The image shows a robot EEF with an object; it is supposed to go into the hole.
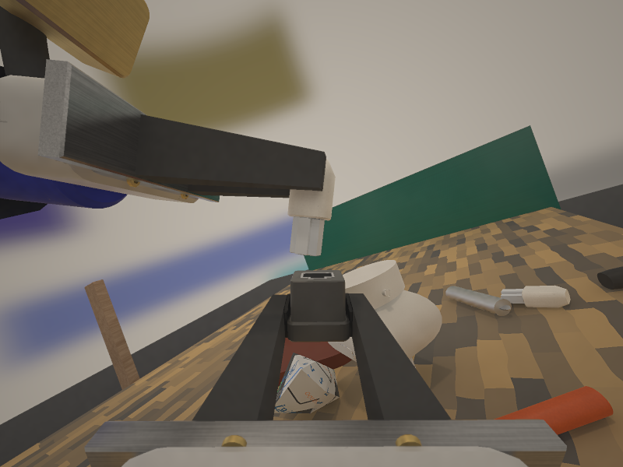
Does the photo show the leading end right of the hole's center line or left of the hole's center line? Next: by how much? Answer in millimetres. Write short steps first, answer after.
Leading end at (305, 253), hole at (317, 275)
Gap along the axis ≈ 9.8 mm
Pushed straight in, it lands at (305, 277)
Its miss has a component of 11.6 px left
Scale that way ≈ 2.35 px/mm
Offset = 11.6 / 2.35 = 4.9 mm
So: Left, 4.9 mm

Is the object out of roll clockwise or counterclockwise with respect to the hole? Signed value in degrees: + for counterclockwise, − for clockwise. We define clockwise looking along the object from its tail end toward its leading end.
-18

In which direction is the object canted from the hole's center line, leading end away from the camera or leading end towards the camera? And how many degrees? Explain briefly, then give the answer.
If it were straight, the object would be seen about 82° from end-on
It's seen about 84° from end-on
Its tail end leans 84 - 82 = 2° away from the camera, so its leading end points towards the camera
So: Towards, 2°

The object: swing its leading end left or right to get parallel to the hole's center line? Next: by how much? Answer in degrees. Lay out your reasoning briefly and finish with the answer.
Leading end at (305, 253)
20 mm back along its center line: (310, 206)
If it were straight, that would be at (304, 205)
The difference has a component of 6.2 px right
At about 2.41 px/mm, that's 6.2 / 2.41 = 2.6 mm
Its tail end leans asin(2.6 / 20) = 7° that way, so its leading end points left
So: Right, 7°

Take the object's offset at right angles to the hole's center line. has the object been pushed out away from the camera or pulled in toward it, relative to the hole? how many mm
pulled in toward the camera, 3.5 mm

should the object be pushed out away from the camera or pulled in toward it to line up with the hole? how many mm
pushed out away from the camera, 3.5 mm

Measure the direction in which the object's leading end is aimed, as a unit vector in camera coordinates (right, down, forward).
[-0.11, 0.99, 0.02]

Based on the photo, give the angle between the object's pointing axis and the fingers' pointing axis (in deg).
90°

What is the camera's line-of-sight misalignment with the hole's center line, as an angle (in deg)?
77°

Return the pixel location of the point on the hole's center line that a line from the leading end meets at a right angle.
(316, 252)

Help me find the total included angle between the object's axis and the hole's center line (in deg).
8°
